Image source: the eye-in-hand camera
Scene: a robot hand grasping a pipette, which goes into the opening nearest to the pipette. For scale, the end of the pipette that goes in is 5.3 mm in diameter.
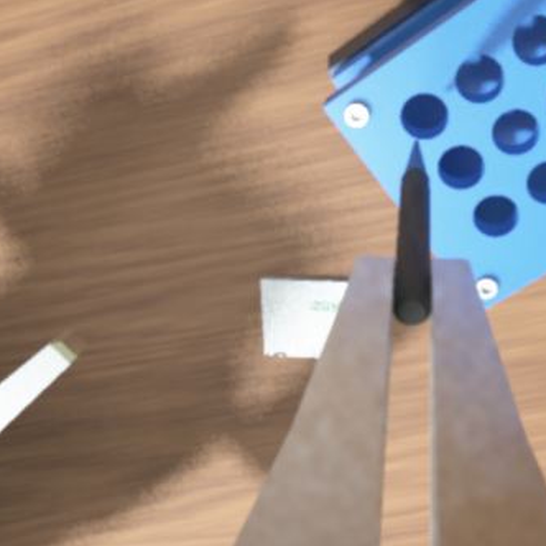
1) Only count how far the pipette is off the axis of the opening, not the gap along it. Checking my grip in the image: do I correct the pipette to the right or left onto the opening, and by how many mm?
Right, 1.7 mm

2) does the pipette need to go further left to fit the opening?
no

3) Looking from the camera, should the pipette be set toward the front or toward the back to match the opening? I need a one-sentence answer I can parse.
It should be set toward the front.
